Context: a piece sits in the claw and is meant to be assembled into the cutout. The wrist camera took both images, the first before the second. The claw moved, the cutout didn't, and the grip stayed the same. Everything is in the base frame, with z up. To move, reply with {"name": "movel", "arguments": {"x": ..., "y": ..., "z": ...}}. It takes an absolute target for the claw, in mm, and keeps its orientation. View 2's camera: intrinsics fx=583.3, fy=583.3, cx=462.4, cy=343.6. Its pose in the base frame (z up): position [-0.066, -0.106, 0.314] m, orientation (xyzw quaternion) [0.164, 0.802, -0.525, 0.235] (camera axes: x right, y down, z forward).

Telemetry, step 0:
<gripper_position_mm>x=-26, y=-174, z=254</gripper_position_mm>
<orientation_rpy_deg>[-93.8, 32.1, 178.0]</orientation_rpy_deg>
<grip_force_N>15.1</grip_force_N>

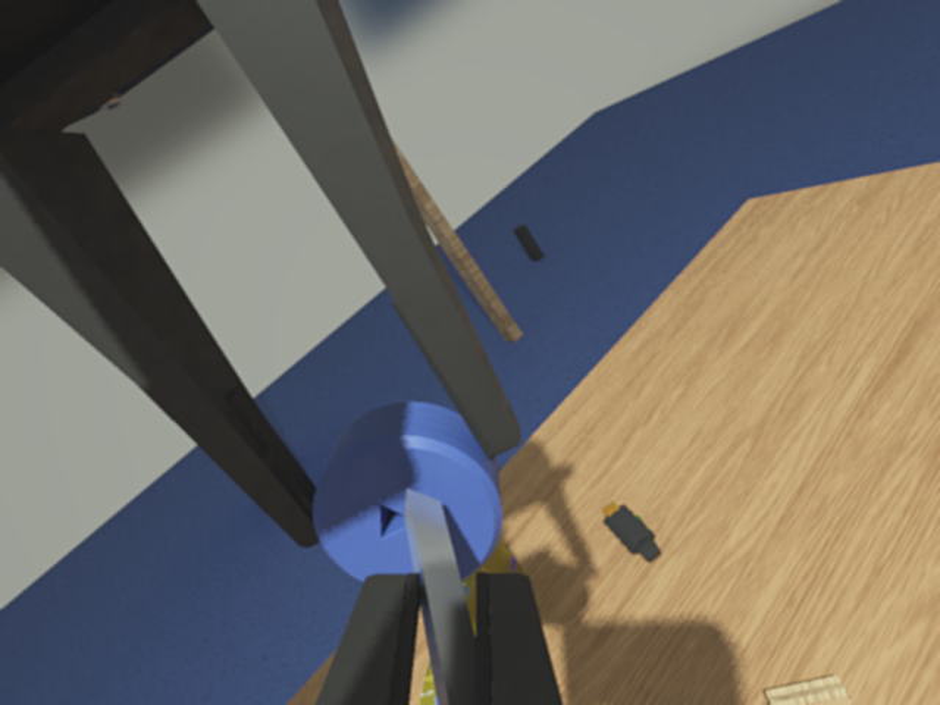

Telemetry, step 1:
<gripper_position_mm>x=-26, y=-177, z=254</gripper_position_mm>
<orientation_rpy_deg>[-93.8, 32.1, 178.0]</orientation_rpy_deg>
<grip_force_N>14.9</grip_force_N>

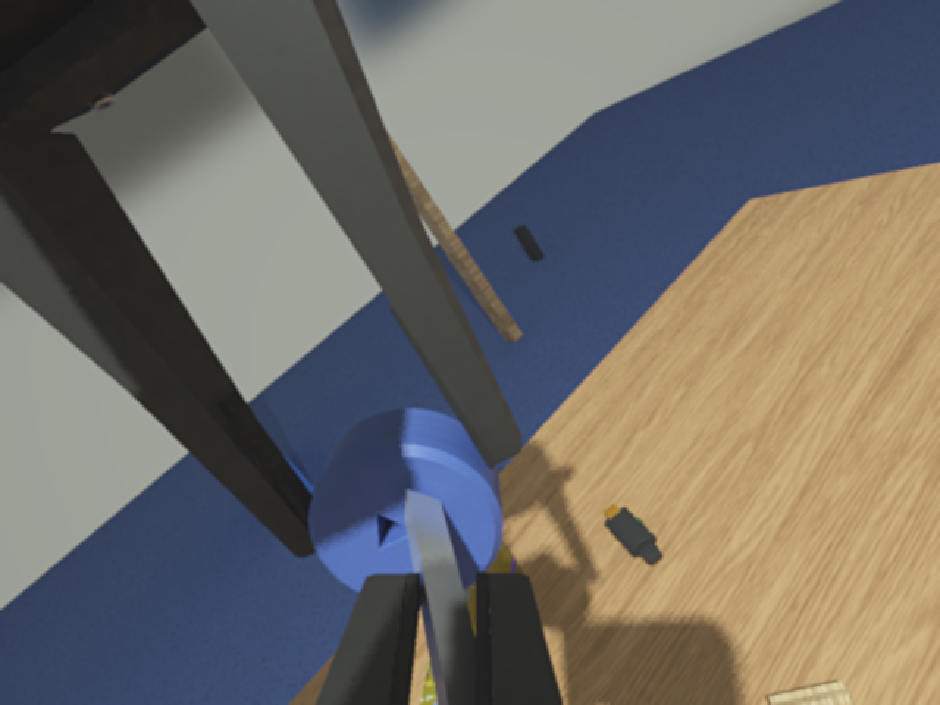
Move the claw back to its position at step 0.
{"name": "movel", "arguments": {"x": -26, "y": -174, "z": 254}}

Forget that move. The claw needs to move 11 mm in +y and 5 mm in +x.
{"name": "movel", "arguments": {"x": -21, "y": -166, "z": 254}}
